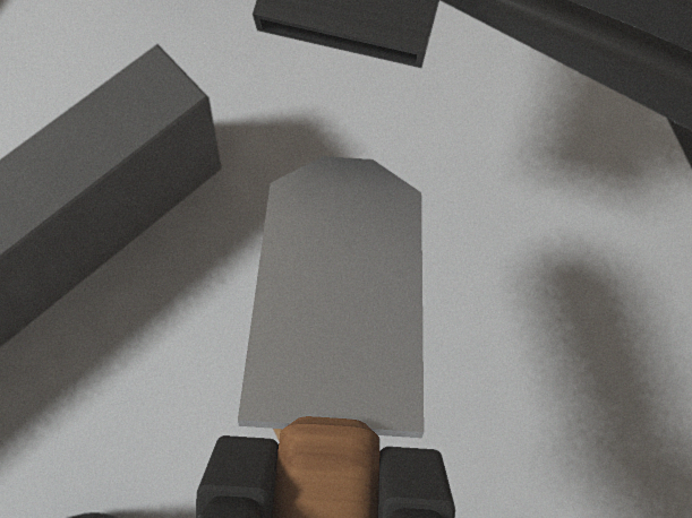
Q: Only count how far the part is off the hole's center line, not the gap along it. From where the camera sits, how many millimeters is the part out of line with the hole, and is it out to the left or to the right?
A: 7.7 mm, to the right
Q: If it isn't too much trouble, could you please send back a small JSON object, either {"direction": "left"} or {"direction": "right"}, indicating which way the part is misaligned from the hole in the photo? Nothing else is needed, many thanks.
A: {"direction": "right"}
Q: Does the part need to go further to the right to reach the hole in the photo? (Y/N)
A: N
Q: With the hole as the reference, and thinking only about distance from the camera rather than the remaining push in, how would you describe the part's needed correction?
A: Closer to the camera
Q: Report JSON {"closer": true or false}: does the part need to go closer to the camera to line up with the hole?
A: {"closer": true}
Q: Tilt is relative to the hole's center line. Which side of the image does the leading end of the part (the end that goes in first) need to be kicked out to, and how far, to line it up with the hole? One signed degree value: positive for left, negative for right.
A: -8°
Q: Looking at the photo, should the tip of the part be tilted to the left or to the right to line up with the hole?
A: To the right.
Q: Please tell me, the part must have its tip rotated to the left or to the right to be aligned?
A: To the right.
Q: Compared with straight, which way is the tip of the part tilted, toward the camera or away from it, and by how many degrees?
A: Away from the camera, 26°
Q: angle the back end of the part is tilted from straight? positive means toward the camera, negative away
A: +26°
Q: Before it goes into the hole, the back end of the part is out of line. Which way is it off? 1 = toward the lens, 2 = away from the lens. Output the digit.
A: 1
